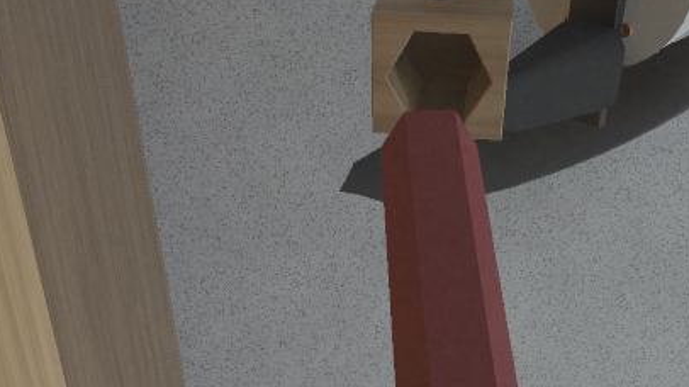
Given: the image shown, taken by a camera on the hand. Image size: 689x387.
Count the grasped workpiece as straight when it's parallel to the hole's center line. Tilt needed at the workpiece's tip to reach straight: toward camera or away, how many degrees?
Away, 11°
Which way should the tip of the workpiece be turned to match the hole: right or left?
Right
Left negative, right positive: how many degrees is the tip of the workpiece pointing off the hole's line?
-11°
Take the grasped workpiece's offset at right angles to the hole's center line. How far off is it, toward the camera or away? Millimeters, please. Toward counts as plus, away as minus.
-6 mm
